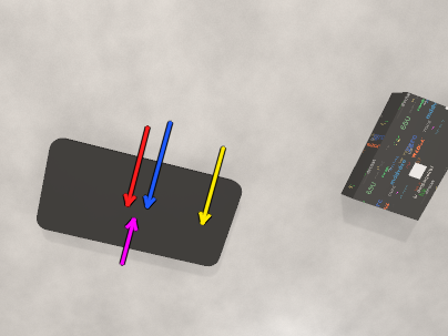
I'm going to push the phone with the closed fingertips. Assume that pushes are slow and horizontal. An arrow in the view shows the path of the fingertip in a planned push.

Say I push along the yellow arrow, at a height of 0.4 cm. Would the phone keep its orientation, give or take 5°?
No
